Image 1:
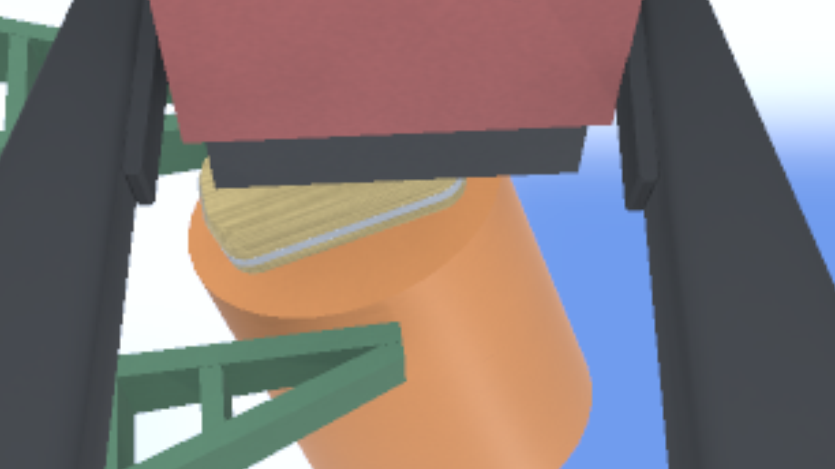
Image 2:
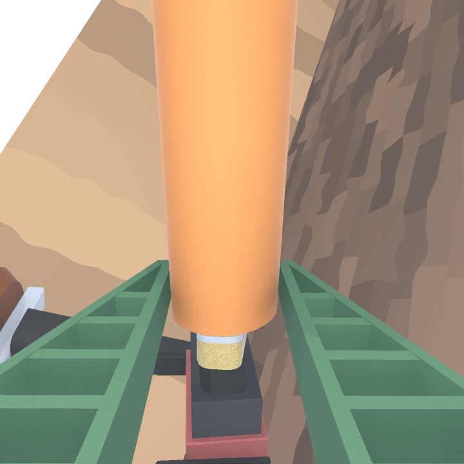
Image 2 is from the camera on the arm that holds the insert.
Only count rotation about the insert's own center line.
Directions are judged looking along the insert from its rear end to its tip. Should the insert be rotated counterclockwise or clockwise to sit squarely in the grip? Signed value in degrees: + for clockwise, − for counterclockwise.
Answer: -7
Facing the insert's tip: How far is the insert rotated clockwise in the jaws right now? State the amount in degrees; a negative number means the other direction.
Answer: -7
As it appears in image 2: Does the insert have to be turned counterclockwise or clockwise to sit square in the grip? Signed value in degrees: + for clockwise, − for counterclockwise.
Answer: -7
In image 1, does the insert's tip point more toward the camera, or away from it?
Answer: Toward
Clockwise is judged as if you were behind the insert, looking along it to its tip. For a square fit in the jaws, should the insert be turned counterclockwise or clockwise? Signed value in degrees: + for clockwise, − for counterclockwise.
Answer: -7
